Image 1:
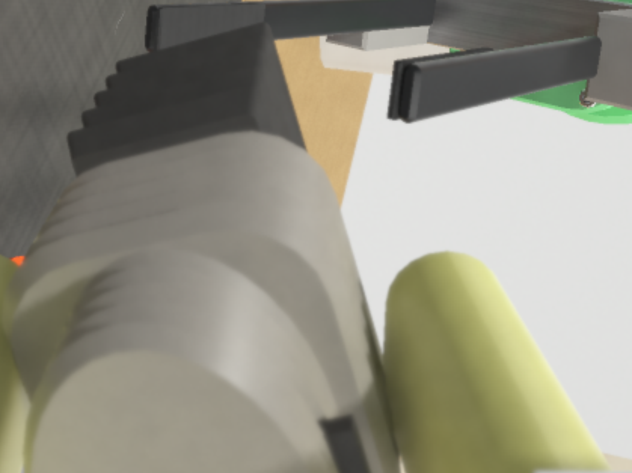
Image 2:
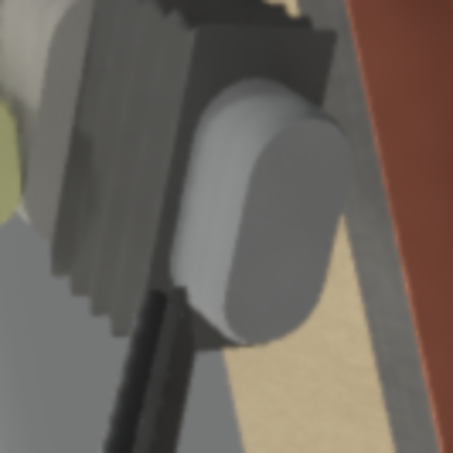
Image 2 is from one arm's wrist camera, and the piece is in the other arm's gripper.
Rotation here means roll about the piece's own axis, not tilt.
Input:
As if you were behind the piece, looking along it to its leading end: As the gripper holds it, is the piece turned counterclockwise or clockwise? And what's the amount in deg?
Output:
counterclockwise, 17 degrees
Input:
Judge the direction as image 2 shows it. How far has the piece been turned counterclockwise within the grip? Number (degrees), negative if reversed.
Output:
-17
